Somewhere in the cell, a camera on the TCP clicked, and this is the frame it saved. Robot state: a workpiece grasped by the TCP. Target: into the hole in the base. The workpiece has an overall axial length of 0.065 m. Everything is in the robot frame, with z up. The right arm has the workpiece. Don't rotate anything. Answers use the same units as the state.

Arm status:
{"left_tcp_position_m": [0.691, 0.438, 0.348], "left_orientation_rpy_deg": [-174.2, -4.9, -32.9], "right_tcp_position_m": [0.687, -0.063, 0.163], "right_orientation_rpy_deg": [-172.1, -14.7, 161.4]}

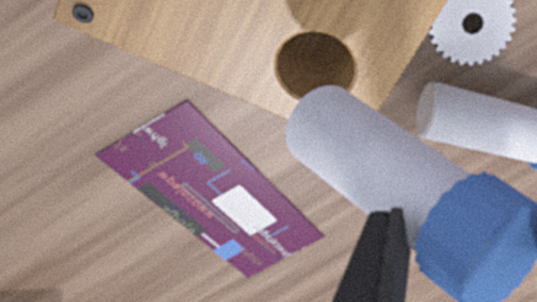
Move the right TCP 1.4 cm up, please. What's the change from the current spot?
[0.000, 0.000, 0.014]
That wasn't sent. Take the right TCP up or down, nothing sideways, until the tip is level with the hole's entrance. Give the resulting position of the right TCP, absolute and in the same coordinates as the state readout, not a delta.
[0.687, -0.063, 0.132]
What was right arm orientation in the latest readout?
[-172.1, -14.7, 161.4]
